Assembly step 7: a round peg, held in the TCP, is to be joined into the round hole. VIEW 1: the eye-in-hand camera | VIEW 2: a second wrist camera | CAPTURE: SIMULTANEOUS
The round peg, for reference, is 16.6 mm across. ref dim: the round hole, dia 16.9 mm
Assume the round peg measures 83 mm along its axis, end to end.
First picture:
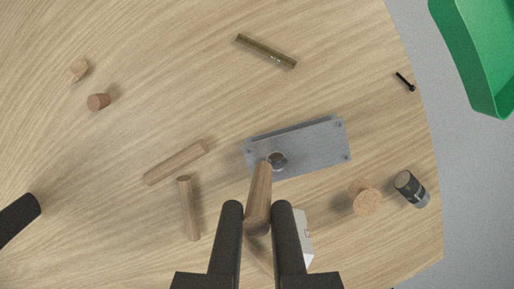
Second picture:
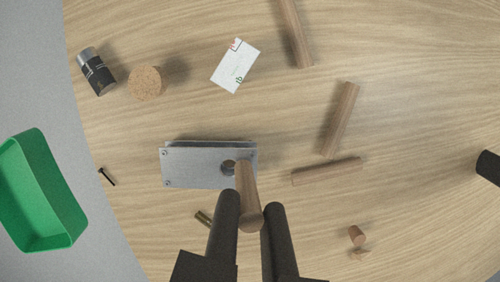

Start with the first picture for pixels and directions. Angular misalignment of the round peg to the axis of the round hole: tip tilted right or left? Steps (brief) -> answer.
Tip at (263, 169)
50 mm back along its center line: (259, 198)
If it were straight, that would be at (262, 197)
The difference has a component of 3.1 px left
At about 1.42 px/mm, that's 3.1 / 1.42 = 2.2 mm
Its rear end leans asin(2.2 / 50) = 3° that way, so its tip points right
So: right
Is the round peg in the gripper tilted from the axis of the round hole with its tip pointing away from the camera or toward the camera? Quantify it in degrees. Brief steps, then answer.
If it were straight, the round peg would be seen about 24° from end-on
It's seen about 24° from end-on
Its rear end leans 24 - 24 = 0°
So: 0°
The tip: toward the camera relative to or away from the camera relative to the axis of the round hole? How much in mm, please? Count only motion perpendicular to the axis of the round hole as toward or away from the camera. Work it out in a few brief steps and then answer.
The first picture: tip at (263, 169), round hole at (276, 161)
The second picture: tip at (243, 167), round hole at (229, 168)
Let g be the gap along the axis, d the offset away from the first picture's camera, and s the offset to the right in the first picture
s ≈ -12.0 mm
In the first picture it looks 5.6 mm out along the axis: 0.37 g + 0.93 d + 0.07 s = 5.6
In the second picture it looks -1.9 mm out along the axis: 0.41 g - 0.91 d - 0.12 s = -1.9
Solving: g = 3.8 mm, d = 5.4 mm
So: away, 5.4 mm
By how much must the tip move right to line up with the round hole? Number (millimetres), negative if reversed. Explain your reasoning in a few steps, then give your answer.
Tip at (263, 169), round hole at (276, 161)
Gap along the axis ≈ 3.8 mm
Pushed straight in, it lands at (263, 167)
Its miss has a component of 13.4 px left
Scale that way ≈ 1.11 px/mm
Offset = 13.4 / 1.11 = 12.1 mm
So: 12.1
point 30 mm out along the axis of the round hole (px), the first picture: (278, 175)
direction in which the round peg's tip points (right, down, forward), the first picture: [0.08, -0.32, 0.95]
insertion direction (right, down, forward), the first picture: [0.03, -0.31, 0.95]
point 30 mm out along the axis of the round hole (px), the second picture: (227, 183)
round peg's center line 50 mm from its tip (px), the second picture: (247, 195)
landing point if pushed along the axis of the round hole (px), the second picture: (243, 166)
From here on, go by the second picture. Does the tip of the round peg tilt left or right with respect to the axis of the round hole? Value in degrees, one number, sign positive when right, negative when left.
-3
